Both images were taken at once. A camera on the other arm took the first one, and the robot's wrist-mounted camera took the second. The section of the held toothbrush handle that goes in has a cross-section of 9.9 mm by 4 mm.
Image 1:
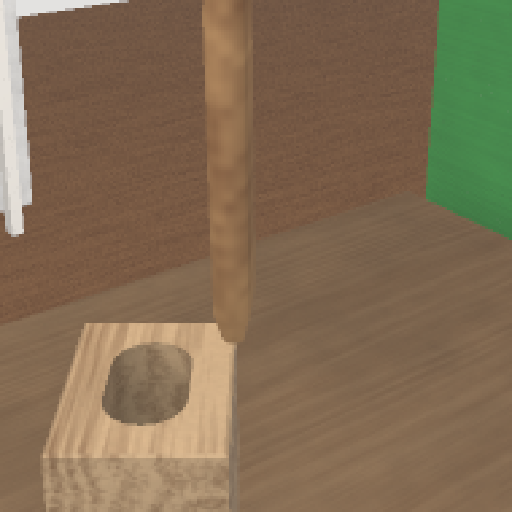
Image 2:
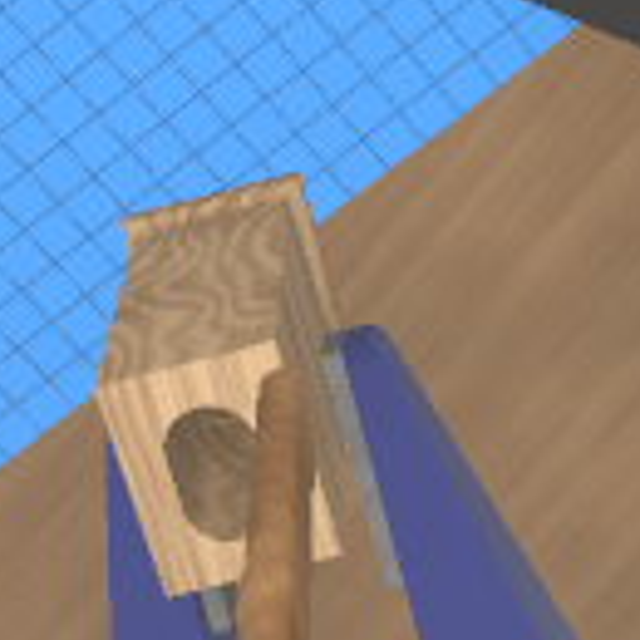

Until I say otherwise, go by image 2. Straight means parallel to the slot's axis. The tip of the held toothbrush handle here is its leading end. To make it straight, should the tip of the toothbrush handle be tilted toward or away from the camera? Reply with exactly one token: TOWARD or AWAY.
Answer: AWAY
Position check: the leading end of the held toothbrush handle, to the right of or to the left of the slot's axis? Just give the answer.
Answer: right
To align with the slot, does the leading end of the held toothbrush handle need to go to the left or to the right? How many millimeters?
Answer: left, 6 mm
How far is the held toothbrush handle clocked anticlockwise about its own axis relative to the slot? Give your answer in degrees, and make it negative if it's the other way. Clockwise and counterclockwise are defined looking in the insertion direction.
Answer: -5
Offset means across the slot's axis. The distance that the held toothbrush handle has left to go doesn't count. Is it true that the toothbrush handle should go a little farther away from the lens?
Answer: Yes
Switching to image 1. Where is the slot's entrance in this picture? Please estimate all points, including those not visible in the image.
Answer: (148, 381)
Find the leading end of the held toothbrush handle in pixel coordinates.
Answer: (235, 328)
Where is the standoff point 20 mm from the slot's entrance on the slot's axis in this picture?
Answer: (139, 208)
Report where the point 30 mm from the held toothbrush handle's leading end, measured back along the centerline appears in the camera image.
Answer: (229, 74)
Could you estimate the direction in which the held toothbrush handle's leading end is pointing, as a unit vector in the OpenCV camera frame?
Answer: [0.01, 0.92, 0.40]
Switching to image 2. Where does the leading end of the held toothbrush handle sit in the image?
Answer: (288, 394)
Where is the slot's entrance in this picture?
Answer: (219, 474)
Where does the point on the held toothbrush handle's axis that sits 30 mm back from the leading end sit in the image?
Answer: (276, 597)
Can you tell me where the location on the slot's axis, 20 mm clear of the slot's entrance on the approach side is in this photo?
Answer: (202, 599)
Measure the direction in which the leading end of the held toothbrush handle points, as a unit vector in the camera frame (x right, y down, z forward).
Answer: [-0.03, -0.34, 0.94]
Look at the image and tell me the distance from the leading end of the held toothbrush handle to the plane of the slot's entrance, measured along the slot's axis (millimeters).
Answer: 2 mm
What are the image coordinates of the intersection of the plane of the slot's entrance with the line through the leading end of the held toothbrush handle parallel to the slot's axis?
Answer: (288, 384)
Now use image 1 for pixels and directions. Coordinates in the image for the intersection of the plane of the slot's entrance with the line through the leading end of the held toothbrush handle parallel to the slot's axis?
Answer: (235, 342)
